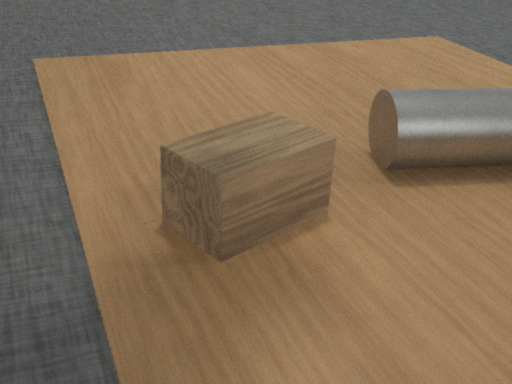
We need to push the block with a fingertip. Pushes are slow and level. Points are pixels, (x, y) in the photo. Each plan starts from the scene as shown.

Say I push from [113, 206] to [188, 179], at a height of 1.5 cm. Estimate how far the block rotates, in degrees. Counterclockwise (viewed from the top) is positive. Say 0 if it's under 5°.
-8

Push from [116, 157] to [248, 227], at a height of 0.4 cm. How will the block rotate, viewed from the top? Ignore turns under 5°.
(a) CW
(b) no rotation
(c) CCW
c

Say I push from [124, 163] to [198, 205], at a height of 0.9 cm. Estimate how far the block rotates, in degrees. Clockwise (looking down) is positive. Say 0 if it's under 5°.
-31

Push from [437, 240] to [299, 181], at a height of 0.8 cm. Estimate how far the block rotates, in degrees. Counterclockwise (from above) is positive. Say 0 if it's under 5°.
33

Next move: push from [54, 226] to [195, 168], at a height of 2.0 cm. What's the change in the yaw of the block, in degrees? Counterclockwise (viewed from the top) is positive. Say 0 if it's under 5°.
-7
